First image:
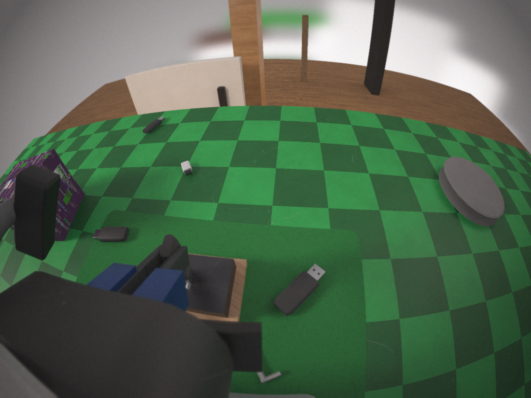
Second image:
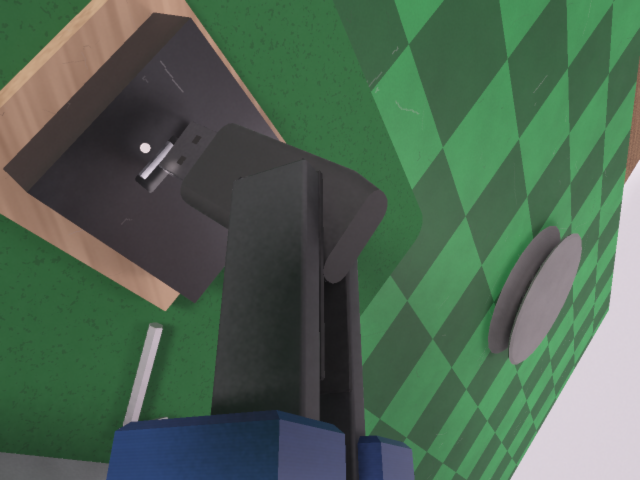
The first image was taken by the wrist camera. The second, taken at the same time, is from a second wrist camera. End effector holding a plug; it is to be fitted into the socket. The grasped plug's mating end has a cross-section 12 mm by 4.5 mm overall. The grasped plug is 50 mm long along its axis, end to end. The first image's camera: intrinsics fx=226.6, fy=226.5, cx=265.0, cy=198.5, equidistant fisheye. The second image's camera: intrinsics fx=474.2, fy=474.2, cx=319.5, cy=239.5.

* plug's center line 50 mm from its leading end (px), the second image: (356, 236)
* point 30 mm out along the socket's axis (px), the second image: (245, 209)
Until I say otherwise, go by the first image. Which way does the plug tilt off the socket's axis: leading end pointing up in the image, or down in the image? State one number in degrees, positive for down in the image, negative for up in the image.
0
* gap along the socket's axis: 1.3 mm
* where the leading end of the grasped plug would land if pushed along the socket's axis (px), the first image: (189, 276)
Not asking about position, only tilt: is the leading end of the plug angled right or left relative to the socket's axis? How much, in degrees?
left, 2°
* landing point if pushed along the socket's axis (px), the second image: (178, 147)
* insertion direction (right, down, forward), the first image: [0.04, 0.65, 0.76]
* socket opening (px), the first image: (188, 282)
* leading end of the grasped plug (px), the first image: (189, 276)
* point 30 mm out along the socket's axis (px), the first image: (173, 267)
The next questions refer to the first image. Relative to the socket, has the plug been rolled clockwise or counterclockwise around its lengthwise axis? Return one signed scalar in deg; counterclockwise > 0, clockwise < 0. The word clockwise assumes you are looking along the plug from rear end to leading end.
5
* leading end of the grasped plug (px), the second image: (181, 148)
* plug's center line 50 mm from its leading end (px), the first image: (166, 245)
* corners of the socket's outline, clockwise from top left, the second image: (173, 134), (189, 150), (151, 193), (133, 179)
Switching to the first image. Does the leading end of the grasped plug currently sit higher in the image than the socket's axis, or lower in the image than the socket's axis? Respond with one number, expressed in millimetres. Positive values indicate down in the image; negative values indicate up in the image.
-5.1
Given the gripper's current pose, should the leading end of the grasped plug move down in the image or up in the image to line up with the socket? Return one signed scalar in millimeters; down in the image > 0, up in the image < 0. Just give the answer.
5.1
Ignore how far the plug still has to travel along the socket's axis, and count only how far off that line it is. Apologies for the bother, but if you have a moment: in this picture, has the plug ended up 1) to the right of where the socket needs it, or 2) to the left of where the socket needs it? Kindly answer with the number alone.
1
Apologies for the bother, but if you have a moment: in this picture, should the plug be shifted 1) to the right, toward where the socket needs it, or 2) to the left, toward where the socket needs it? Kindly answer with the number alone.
2
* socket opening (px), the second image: (162, 164)
